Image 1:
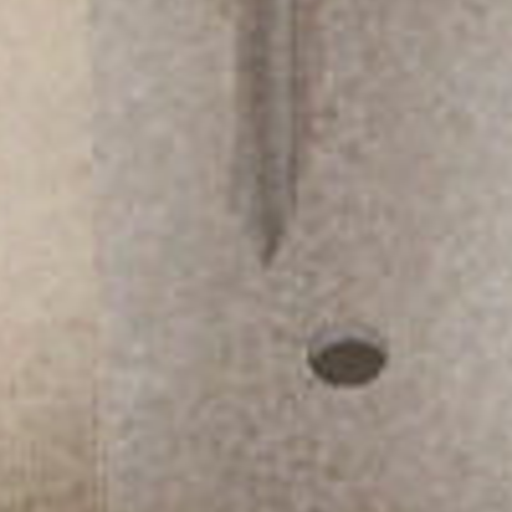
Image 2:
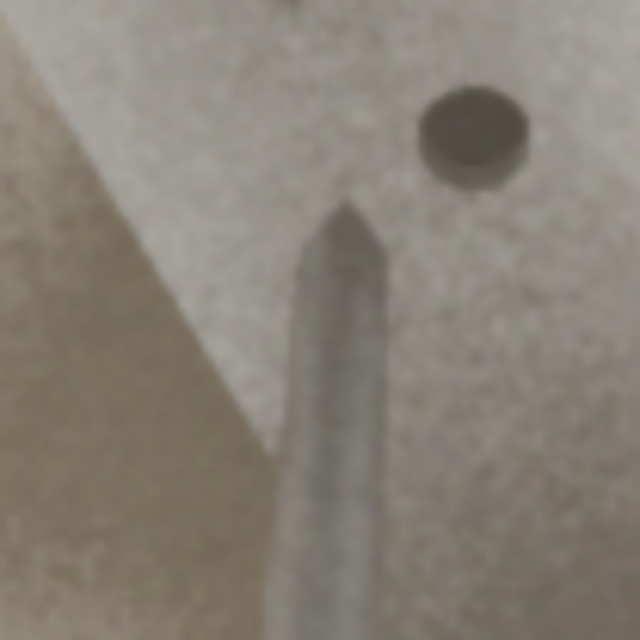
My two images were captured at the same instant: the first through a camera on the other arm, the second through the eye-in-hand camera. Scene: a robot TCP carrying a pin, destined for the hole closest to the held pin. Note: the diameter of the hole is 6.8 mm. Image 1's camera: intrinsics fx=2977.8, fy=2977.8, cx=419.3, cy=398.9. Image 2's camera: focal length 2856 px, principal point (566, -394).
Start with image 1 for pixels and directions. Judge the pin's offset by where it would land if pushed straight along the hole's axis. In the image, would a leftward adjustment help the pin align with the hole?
No
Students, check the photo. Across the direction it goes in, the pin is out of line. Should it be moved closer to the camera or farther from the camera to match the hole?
Closer
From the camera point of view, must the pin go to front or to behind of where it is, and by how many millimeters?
To front, 3.5 mm
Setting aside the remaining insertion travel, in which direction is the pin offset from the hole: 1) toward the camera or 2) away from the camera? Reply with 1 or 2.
2
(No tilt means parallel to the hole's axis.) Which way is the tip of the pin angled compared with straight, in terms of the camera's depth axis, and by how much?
Toward the camera, 2°
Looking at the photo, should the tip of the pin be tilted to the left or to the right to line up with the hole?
To the right.
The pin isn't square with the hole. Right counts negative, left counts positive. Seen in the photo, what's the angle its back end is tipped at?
-3°
